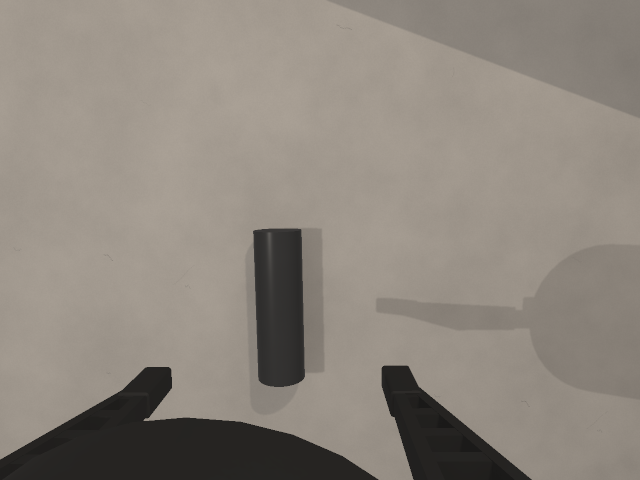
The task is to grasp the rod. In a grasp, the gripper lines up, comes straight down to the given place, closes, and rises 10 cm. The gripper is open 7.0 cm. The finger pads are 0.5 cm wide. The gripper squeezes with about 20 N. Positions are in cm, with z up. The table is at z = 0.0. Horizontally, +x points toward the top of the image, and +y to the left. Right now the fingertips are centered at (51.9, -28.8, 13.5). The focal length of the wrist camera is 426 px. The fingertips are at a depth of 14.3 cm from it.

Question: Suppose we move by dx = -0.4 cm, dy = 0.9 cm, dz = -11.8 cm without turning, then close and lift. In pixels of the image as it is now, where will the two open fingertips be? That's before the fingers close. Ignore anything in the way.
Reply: (224, 302) and (339, 301)

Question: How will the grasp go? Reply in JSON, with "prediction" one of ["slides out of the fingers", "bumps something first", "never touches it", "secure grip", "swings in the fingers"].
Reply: {"prediction": "secure grip"}
